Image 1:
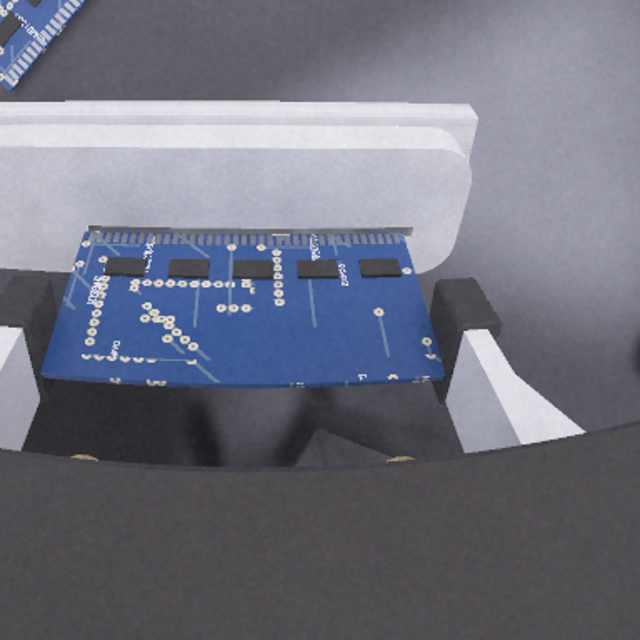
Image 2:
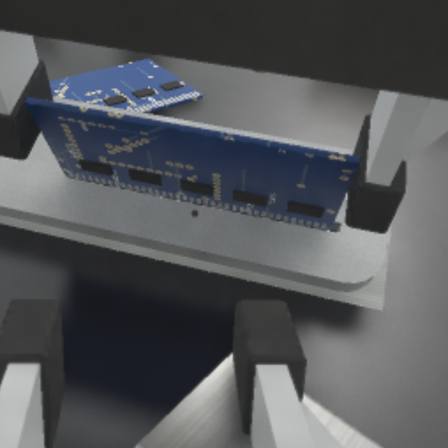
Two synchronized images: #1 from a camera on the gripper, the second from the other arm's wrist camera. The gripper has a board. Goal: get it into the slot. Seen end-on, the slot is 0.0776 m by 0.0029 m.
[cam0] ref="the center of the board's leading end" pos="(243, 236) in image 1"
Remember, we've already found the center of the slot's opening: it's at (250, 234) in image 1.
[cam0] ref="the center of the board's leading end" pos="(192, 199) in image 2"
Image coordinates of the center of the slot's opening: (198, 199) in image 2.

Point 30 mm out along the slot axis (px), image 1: (251, 333)
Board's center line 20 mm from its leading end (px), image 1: (243, 298)
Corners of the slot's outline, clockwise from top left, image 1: (89, 226), (410, 227), (408, 237), (91, 235)
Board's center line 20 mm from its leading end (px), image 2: (188, 169)
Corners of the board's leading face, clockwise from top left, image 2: (72, 172), (325, 223), (324, 229), (70, 177)
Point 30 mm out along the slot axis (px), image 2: (193, 152)
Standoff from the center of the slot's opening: 0.0001 m
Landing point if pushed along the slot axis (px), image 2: (192, 199)
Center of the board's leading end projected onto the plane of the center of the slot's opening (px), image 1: (243, 235)
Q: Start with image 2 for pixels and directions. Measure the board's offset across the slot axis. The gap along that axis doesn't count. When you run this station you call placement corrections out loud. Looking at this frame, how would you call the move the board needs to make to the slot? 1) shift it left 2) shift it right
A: 2
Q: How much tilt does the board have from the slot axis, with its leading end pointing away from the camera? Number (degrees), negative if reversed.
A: 0
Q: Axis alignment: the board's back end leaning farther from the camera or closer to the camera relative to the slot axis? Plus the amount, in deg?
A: 0°
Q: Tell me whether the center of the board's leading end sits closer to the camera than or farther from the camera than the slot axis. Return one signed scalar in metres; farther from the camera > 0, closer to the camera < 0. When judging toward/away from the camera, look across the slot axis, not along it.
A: 0.0000
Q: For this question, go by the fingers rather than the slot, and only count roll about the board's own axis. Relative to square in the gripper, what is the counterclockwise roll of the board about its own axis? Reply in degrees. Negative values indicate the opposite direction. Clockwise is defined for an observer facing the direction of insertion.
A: 0
